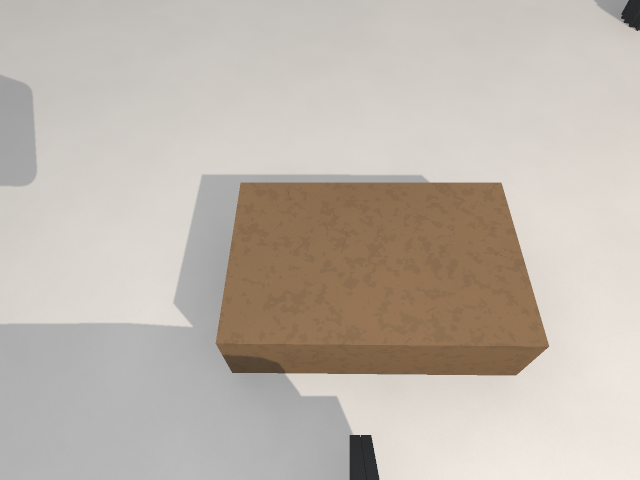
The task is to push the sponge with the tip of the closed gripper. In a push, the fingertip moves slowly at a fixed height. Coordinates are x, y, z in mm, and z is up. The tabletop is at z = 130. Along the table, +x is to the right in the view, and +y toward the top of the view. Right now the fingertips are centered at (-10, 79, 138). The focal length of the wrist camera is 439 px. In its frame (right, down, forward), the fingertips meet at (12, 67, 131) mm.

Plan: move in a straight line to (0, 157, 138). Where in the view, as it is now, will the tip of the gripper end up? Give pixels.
(374, 246)

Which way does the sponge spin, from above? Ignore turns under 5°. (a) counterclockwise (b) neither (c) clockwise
b
